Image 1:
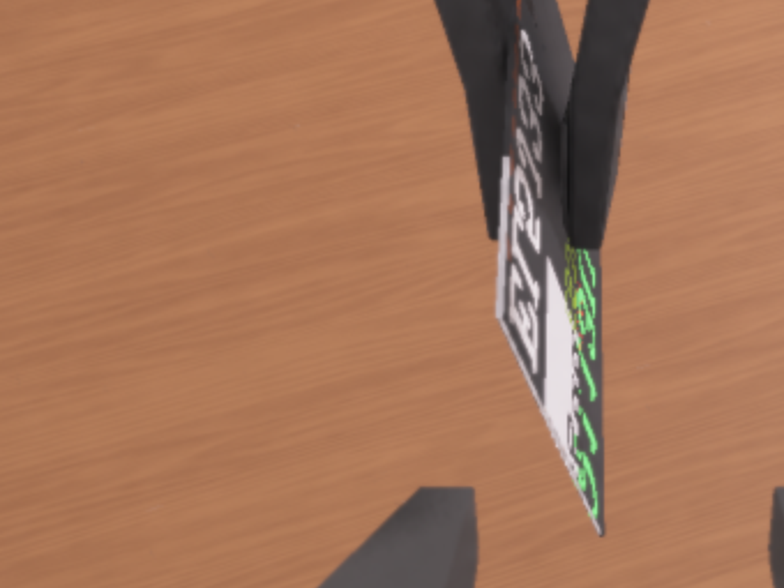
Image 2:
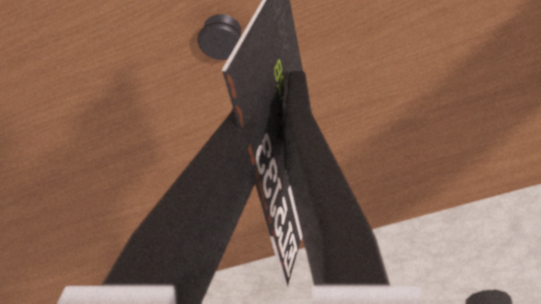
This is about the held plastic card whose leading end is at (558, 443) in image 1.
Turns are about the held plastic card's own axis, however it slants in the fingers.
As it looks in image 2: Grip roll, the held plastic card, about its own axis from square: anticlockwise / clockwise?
Clockwise

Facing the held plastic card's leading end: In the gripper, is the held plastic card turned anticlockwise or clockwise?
Anticlockwise

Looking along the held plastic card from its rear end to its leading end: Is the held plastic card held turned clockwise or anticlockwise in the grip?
Clockwise
